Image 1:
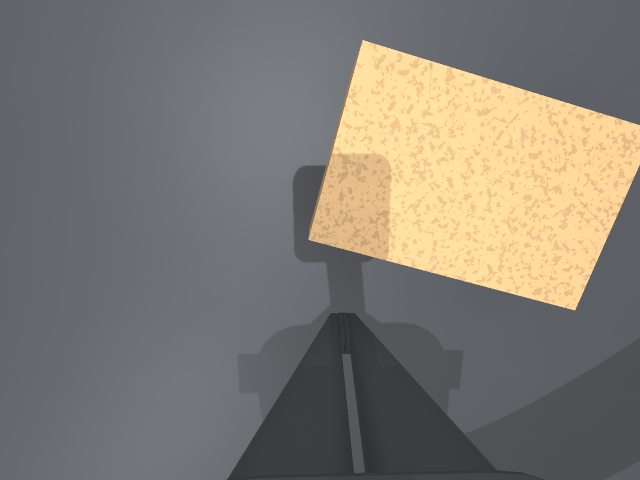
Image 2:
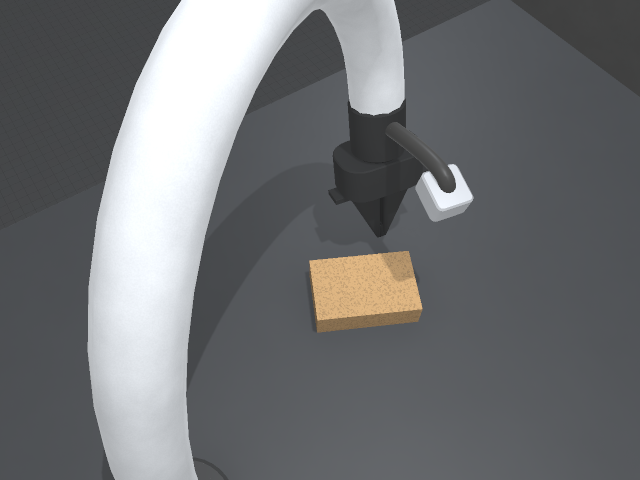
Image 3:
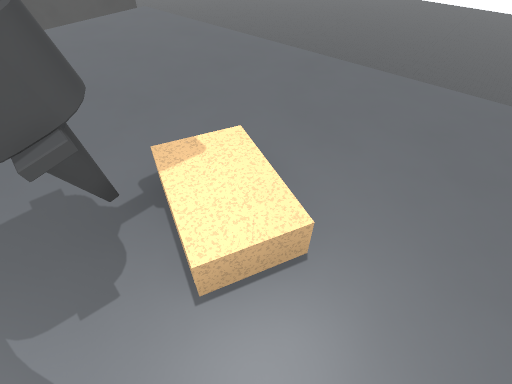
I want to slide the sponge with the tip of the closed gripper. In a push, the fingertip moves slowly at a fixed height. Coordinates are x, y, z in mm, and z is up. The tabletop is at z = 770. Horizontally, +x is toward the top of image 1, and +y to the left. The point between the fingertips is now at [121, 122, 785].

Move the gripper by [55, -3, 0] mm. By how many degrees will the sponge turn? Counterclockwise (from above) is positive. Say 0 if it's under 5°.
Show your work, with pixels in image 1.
The push goes from [342, 318] to [352, 180].
In image 1, it goes mostly up.
The center of mass is at [460, 184].
The push's line passes left of the center of mass.
Pushing up, left of the center of mass, turns it clockwise.
Answer: -21

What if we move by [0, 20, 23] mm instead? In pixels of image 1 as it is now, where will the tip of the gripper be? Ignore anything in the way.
[288, 347]

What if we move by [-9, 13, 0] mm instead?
[310, 338]
